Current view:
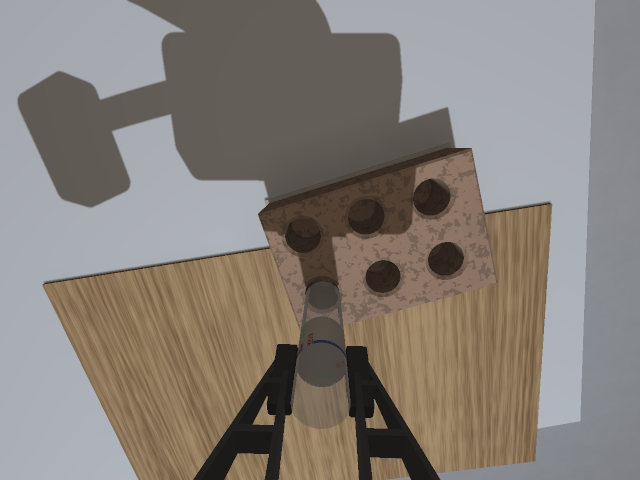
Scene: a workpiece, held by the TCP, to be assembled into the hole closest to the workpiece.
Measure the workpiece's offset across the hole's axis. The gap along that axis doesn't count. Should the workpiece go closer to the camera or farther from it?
Farther

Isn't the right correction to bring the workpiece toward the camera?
No
